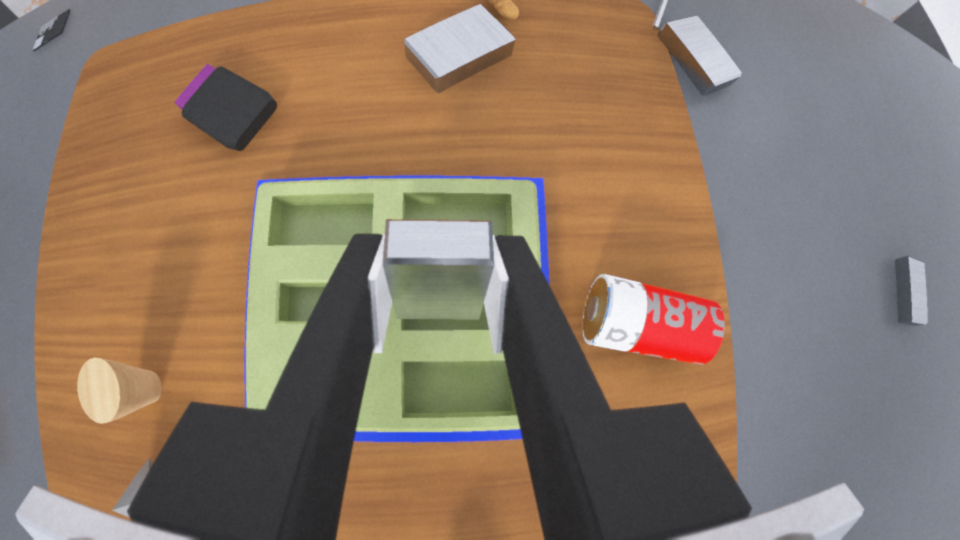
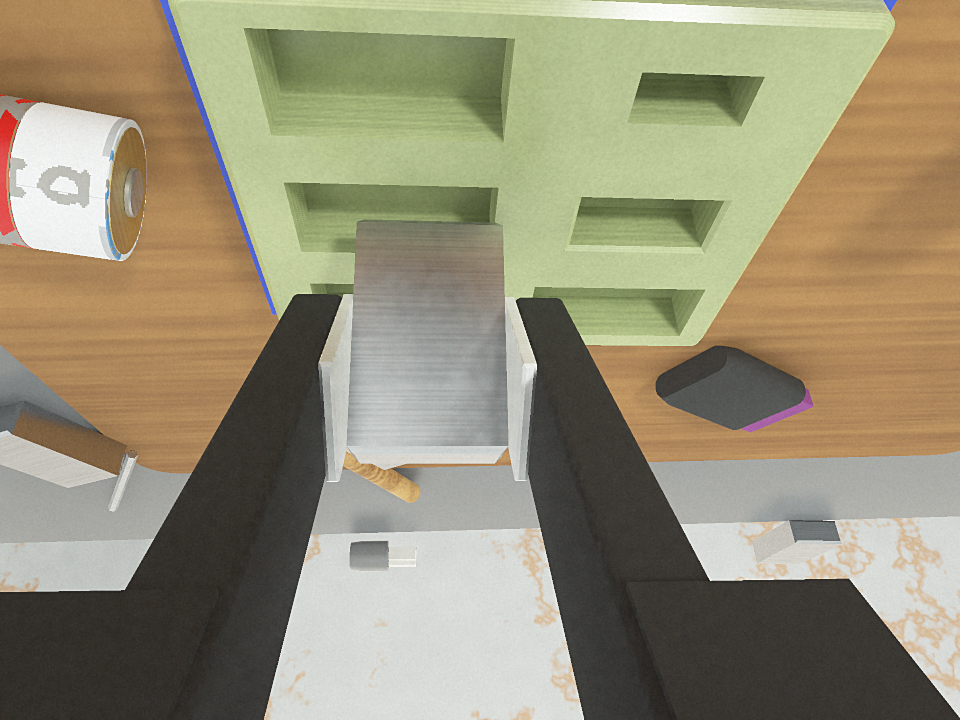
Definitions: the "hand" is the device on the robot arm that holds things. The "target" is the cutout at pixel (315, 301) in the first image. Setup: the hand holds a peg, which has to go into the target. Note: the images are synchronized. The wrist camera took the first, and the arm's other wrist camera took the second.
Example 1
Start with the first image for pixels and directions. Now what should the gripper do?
Tilt the peg's back end 14 degrees down in the image, pivoting on its tip. Move the peg 42.1 mm left. Then guide it straight in.
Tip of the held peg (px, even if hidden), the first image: (438, 302)
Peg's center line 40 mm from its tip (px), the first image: (438, 244)
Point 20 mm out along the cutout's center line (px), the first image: (297, 294)
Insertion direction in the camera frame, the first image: [-0.08, 0.17, 0.98]
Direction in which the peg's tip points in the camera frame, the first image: [-0.07, 0.41, 0.91]
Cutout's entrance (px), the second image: (644, 226)
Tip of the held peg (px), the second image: (430, 233)
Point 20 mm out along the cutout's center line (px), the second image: (661, 309)
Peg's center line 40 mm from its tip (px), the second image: (428, 442)
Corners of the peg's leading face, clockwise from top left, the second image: (364, 219), (495, 222), (490, 246), (368, 244)
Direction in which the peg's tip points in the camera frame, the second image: [-0.01, -0.96, 0.29]
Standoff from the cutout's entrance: 3.4 mm
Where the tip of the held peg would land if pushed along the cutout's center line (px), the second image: (430, 220)
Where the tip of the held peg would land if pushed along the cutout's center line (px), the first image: (438, 303)
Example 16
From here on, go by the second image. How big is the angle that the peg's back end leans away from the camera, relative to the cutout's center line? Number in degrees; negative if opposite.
+14
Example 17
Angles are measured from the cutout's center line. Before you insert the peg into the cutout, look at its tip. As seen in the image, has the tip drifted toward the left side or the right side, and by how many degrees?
The right side, 3 degrees
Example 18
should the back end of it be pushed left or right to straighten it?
right
